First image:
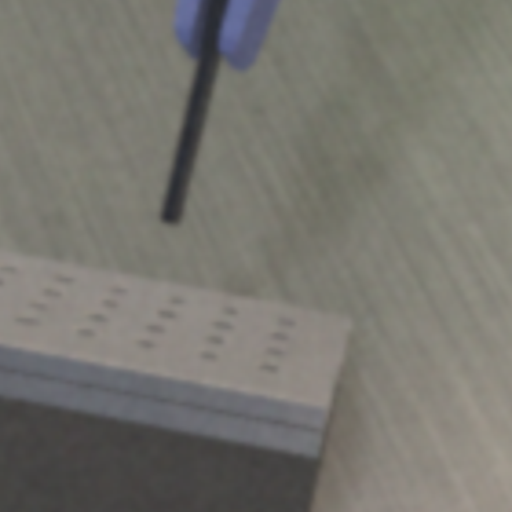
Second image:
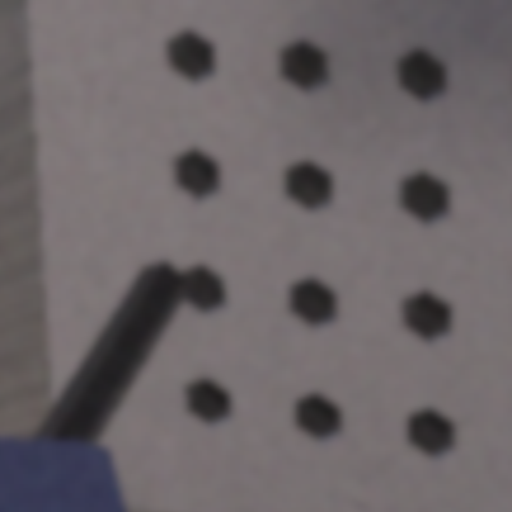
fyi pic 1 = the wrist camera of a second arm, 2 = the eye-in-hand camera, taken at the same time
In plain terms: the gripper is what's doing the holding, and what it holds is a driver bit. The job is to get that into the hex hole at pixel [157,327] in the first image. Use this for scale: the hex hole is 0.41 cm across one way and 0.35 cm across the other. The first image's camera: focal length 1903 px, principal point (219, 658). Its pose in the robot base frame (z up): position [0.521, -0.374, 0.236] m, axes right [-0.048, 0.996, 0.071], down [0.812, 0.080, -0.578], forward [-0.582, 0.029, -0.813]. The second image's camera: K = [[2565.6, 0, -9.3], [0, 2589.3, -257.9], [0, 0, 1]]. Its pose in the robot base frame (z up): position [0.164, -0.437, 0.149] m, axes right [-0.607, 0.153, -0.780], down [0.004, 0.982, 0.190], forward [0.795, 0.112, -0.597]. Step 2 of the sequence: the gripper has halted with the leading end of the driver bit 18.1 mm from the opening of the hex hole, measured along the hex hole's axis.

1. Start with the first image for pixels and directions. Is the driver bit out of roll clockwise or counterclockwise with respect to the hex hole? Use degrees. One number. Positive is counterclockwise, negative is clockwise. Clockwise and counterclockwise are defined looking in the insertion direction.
-9

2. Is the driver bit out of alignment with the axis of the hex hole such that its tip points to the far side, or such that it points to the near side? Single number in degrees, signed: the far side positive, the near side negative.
+1

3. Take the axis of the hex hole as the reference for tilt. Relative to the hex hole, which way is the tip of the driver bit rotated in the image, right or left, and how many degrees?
Left, 5 degrees

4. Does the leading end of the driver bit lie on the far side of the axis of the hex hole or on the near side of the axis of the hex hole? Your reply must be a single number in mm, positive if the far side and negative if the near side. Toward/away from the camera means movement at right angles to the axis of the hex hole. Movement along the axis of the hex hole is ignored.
-5

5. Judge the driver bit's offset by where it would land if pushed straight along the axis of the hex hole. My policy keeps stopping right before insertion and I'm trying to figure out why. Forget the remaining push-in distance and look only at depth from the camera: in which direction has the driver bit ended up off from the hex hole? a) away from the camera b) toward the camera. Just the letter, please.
b
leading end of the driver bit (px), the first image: (168, 222)
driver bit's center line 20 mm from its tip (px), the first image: (200, 91)
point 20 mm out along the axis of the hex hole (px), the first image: (175, 202)
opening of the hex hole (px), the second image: (308, 186)
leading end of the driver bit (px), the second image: (165, 281)
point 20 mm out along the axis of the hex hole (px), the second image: (227, 300)
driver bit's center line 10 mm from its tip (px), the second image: (117, 357)
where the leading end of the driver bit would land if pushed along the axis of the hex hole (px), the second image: (242, 180)
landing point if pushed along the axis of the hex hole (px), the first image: (152, 336)

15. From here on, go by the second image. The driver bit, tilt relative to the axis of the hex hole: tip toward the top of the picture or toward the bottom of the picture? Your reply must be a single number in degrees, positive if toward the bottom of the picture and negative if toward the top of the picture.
-5

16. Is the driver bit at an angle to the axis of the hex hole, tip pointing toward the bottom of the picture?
no
